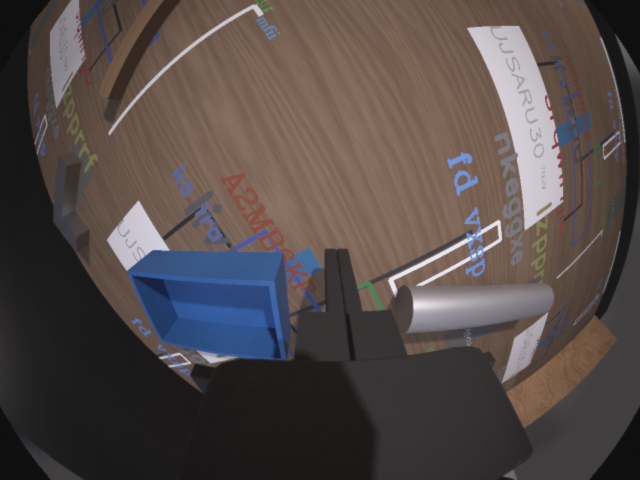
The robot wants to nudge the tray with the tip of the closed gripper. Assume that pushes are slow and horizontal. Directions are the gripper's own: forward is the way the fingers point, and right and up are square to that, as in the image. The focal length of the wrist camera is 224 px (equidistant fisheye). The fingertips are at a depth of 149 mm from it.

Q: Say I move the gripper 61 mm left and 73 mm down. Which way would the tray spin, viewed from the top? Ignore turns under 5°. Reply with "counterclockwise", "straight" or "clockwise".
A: clockwise
